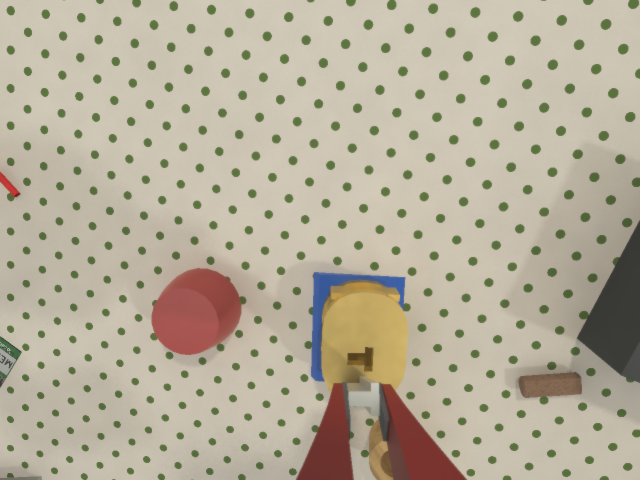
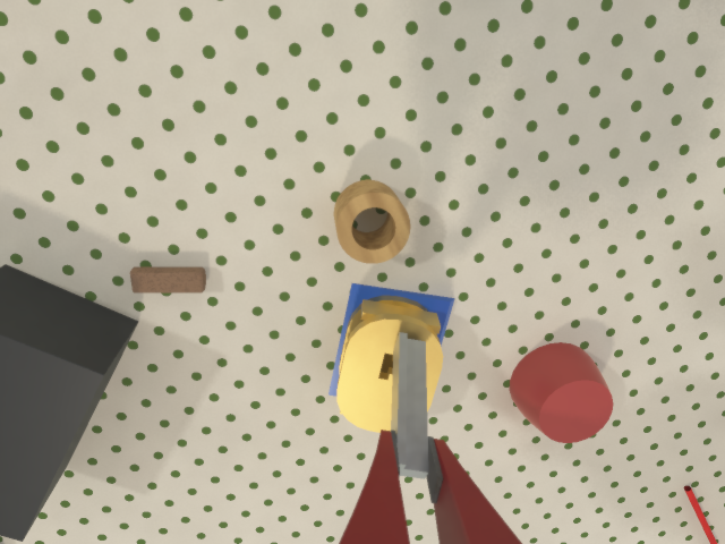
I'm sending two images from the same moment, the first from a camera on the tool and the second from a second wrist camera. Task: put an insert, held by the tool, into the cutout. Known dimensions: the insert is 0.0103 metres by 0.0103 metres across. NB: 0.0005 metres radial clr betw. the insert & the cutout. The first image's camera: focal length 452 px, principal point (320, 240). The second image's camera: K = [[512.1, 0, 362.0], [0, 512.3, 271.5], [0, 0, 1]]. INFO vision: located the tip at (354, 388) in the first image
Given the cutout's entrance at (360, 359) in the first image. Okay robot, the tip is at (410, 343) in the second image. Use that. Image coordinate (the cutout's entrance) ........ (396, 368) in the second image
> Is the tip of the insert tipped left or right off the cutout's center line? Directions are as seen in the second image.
right
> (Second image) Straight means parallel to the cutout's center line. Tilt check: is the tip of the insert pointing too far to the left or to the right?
right
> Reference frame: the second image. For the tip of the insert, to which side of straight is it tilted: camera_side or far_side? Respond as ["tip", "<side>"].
["tip", "camera_side"]
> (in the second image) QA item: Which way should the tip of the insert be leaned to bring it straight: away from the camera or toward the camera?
The tip should be leaned 23° away from the camera.
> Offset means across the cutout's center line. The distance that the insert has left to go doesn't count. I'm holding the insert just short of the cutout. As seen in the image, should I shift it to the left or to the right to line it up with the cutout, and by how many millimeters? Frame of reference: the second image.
To the left, 6.4 mm
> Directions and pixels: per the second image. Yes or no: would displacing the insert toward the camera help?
No
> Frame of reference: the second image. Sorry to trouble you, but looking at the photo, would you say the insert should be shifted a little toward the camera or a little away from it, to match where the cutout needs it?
away
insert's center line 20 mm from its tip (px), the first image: (357, 392)
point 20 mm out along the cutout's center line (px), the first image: (364, 380)
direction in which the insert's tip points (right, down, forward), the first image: [0.01, 0.25, 0.97]
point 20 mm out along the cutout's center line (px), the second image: (399, 399)
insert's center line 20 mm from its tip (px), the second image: (410, 390)
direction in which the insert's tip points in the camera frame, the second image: [0.07, -0.70, 0.71]
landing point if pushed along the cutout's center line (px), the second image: (409, 340)
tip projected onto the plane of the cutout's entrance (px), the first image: (353, 386)
